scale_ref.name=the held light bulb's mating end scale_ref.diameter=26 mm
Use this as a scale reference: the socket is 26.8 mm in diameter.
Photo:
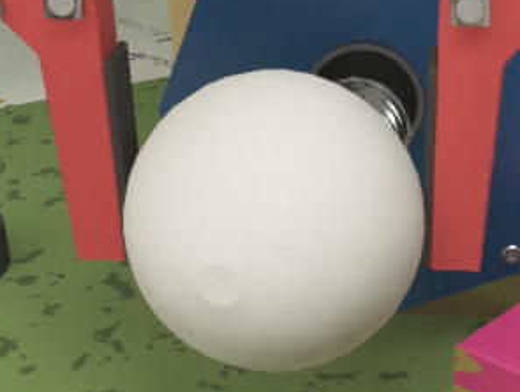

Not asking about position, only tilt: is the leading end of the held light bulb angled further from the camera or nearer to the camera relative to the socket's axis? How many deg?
1 deg further
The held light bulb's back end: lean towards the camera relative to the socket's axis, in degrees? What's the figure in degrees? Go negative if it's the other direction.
1
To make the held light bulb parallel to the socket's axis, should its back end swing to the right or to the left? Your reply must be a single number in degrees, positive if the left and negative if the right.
-13
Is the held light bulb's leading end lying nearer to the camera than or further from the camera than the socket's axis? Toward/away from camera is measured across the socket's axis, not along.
further
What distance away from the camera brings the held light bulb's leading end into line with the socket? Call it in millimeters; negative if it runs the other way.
-3
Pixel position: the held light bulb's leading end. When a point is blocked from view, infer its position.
(361,127)
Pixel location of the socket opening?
(362,103)
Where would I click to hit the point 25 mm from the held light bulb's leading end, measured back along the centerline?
(329,162)
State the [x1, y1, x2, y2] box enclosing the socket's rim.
[308, 50, 417, 154]
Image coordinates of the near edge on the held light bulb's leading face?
(369,80)
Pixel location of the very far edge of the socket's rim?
(354,153)
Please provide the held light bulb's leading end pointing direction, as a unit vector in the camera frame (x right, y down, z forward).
[0.29, -0.43, 0.86]
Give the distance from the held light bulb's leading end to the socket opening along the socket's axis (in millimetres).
7
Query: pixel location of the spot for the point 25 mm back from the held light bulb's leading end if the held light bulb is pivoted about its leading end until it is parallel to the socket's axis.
(354,169)
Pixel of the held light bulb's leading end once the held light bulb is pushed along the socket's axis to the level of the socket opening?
(362,116)
